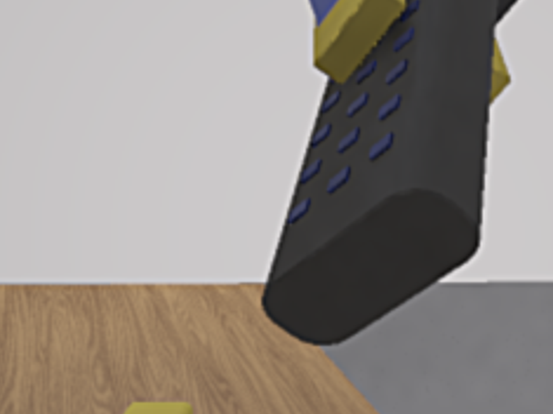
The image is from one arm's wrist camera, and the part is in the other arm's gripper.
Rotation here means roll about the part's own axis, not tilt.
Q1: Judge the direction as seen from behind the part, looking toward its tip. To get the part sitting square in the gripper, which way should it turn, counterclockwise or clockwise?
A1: Clockwise
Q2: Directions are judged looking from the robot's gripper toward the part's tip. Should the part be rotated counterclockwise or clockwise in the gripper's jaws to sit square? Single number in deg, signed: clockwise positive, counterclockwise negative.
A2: 6
